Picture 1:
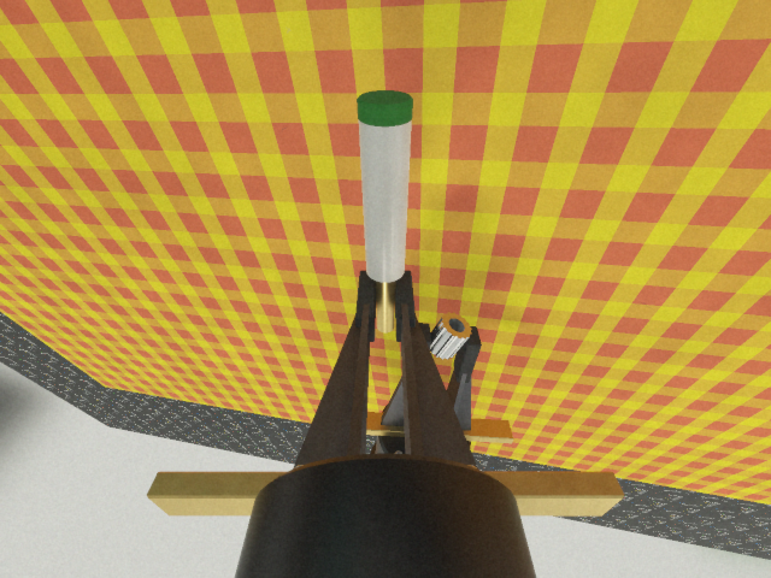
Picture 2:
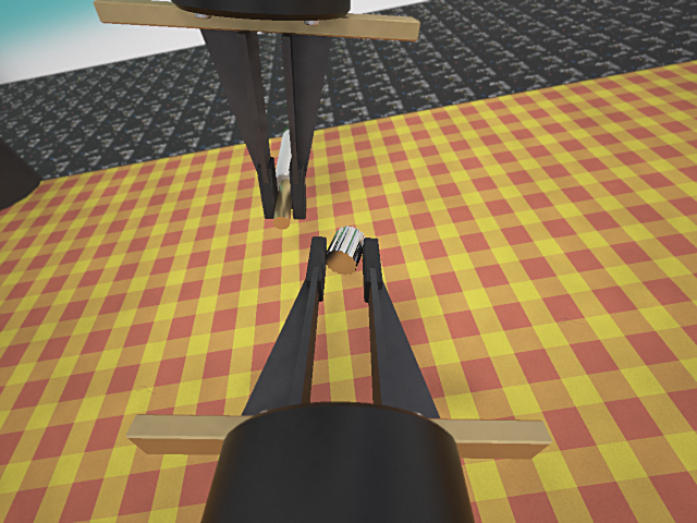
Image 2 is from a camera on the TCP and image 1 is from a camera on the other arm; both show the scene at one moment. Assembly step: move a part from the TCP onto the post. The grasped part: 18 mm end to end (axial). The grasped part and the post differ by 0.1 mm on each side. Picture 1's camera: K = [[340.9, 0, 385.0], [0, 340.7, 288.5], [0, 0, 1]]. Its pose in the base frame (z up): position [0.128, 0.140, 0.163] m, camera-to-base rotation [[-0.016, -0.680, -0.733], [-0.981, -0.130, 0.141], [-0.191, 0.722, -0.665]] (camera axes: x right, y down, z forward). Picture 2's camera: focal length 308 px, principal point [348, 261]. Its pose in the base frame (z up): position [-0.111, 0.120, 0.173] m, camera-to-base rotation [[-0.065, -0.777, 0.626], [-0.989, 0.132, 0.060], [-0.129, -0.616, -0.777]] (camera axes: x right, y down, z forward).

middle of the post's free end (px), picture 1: [385, 325]
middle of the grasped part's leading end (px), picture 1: [456, 325]
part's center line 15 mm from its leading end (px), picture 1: [442, 343]
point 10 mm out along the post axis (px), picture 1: [385, 339]
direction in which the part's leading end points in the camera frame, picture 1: [0.34, -0.68, -0.65]
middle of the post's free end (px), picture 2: [281, 223]
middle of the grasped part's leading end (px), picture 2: [351, 238]
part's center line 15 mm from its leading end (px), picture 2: [341, 259]
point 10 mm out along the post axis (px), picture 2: [279, 237]
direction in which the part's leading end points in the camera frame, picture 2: [0.29, -0.69, 0.66]
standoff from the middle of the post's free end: 5.4 mm
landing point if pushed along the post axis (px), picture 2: [350, 231]
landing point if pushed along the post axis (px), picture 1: [458, 317]

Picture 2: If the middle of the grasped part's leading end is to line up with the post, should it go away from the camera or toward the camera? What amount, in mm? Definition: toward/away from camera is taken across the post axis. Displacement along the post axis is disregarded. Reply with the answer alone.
toward, 3.9 mm

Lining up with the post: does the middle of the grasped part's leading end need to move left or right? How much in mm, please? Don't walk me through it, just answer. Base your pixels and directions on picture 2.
left, 34.6 mm

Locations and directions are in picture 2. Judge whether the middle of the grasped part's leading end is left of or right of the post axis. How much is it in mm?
right, 34.6 mm

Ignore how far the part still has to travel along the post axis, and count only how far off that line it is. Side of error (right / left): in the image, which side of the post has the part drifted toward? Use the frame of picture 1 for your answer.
Right
